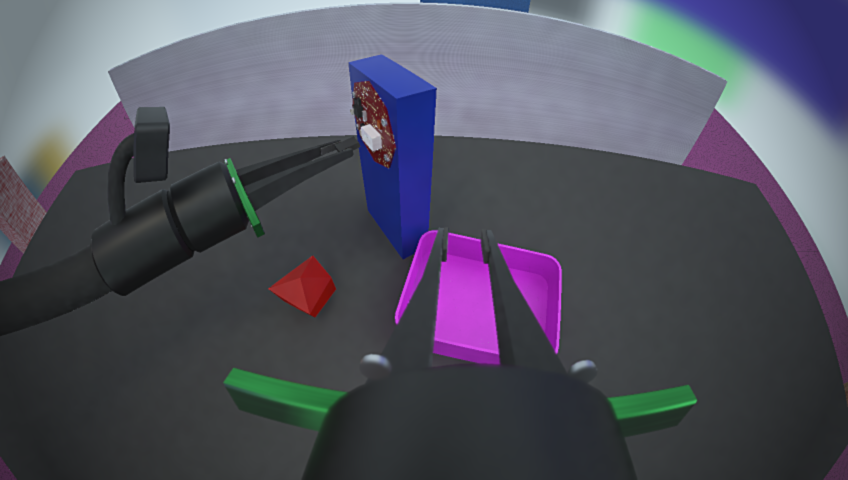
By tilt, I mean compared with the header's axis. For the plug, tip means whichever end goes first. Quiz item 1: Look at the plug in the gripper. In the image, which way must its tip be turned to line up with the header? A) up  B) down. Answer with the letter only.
B
